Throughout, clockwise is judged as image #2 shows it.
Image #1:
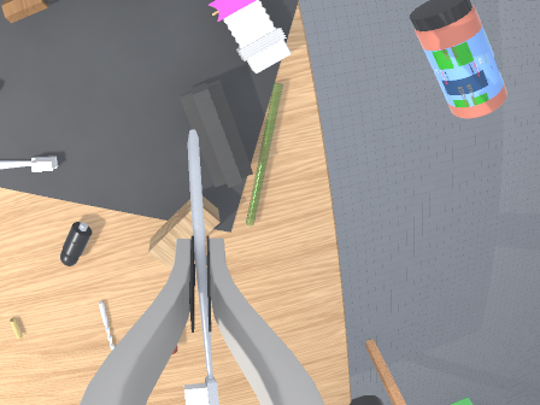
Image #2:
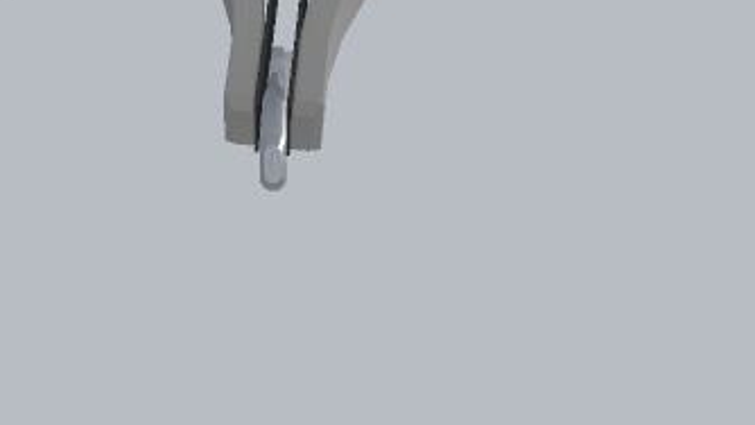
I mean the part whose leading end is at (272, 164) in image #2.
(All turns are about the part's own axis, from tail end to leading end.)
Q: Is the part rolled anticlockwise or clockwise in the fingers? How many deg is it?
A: anticlockwise, 5.6°
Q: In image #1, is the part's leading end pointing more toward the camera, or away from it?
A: away
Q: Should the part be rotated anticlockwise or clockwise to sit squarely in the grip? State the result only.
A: clockwise
